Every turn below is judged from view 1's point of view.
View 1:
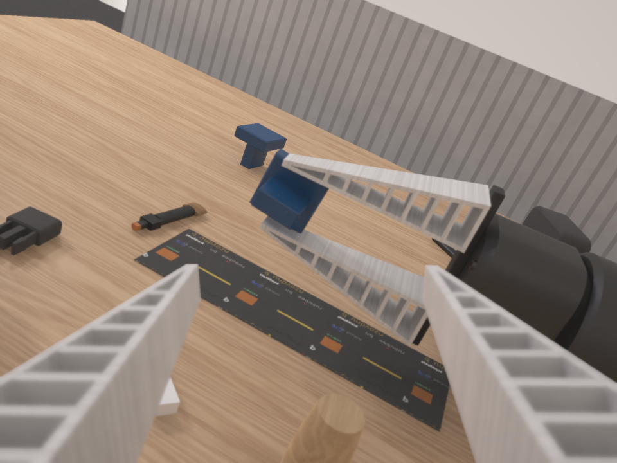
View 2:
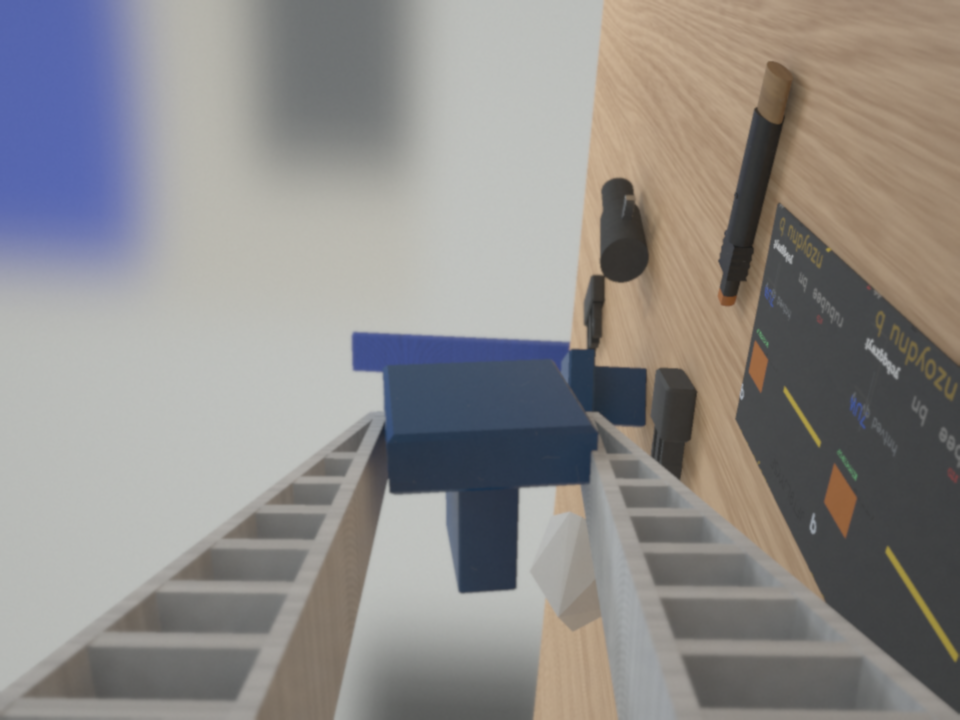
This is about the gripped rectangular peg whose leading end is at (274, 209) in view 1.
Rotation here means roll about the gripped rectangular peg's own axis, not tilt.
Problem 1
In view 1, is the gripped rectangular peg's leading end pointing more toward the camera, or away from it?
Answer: toward
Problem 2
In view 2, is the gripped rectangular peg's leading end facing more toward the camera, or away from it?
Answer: away
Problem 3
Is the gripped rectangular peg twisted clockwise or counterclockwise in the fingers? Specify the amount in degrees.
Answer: 9 deg clockwise
